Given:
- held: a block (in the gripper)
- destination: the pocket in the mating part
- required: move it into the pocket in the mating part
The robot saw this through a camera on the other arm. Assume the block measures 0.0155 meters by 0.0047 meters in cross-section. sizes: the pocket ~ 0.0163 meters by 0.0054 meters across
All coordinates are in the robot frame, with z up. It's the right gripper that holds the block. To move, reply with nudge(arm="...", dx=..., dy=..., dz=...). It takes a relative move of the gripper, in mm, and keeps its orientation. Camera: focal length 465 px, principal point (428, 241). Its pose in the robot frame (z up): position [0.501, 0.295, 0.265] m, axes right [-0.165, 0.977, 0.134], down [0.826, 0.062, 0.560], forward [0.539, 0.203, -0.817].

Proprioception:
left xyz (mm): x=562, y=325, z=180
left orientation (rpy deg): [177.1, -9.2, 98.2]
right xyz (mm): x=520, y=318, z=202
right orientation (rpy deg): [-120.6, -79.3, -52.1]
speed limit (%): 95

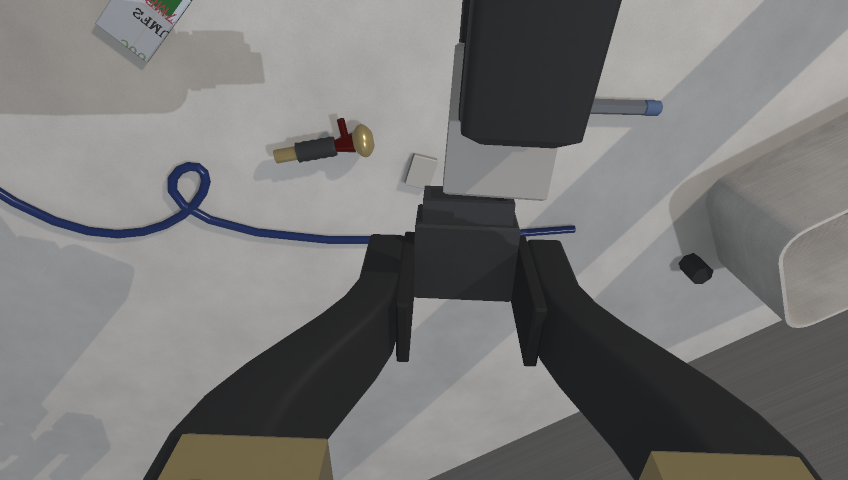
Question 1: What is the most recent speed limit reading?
95%

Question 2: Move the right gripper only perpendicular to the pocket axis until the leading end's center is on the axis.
nudge(arm="right", dx=2, dy=3, dz=-26)
